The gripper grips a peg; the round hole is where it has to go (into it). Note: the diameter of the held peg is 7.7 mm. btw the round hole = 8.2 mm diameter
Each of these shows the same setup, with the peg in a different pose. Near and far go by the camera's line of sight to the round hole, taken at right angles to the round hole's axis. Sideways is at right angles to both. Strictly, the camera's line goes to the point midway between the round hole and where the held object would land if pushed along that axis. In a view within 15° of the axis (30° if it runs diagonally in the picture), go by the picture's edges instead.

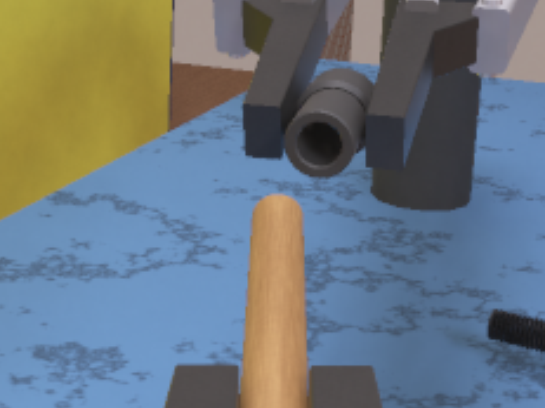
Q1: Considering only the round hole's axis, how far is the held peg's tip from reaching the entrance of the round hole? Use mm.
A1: 37 mm

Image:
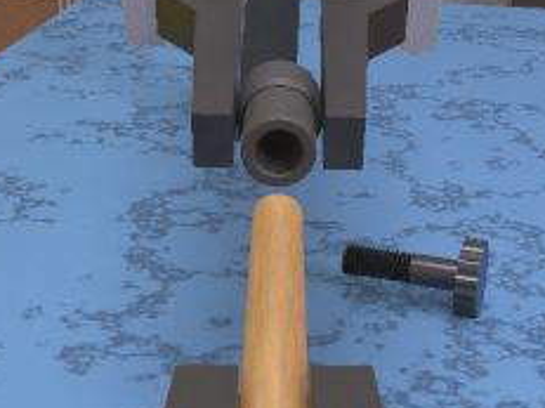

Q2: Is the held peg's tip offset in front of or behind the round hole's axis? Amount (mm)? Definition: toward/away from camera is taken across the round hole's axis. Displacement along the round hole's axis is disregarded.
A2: 0 mm

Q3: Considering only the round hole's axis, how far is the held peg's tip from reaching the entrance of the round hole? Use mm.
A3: 25 mm

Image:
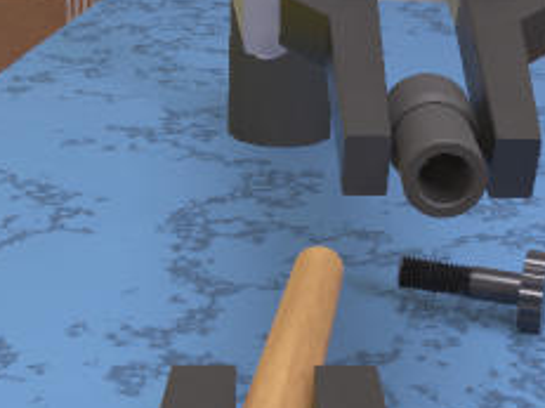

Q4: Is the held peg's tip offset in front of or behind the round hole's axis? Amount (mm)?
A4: Behind, 11 mm

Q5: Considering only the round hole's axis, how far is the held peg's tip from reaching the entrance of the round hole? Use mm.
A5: 1 mm

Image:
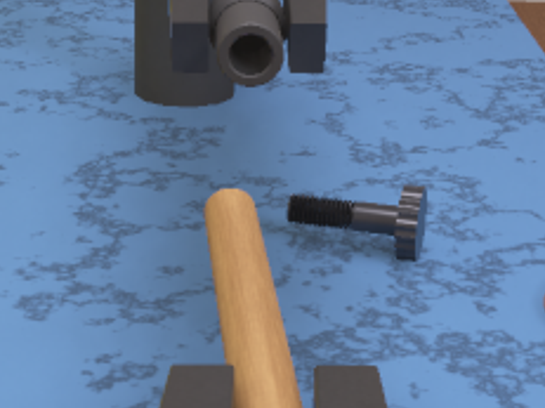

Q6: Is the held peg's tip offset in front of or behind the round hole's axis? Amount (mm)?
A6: Behind, 6 mm

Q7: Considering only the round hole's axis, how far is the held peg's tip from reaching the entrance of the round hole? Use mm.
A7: 55 mm

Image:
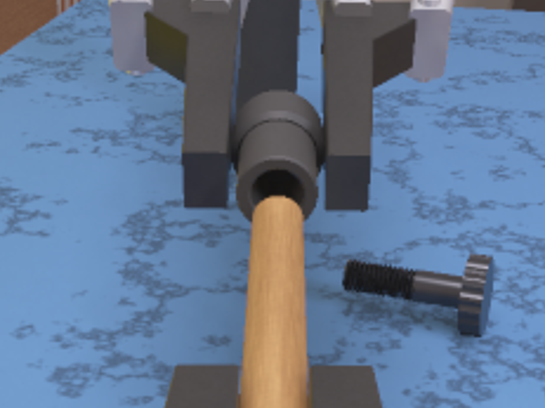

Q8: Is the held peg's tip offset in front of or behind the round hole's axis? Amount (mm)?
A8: 0 mm

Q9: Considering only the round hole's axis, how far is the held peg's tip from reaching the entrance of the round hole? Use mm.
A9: 8 mm

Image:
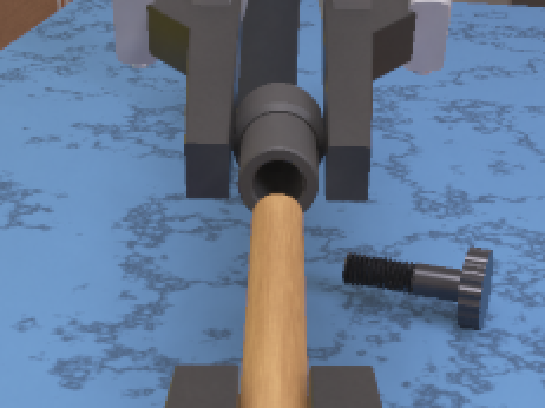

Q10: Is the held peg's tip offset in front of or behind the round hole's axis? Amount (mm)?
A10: 0 mm

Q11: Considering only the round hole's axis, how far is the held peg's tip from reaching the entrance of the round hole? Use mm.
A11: 11 mm

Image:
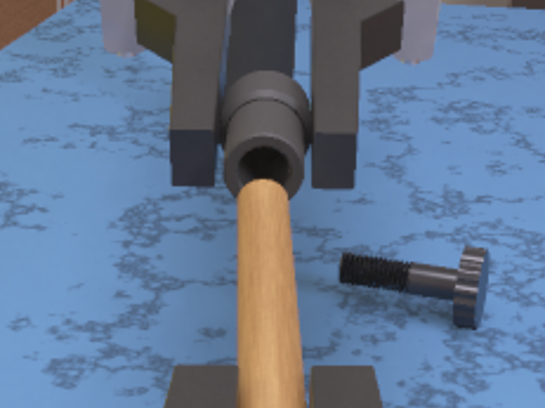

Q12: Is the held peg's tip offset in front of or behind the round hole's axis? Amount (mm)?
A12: 0 mm

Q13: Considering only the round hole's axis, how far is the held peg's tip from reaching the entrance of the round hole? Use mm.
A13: 11 mm

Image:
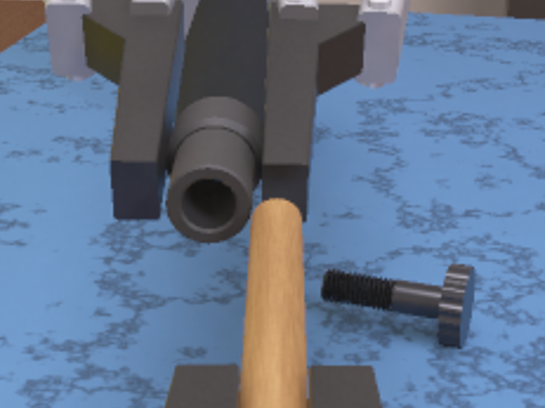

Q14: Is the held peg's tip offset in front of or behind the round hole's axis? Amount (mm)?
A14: Behind, 1 mm

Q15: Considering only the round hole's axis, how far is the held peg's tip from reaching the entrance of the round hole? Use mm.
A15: 0 mm
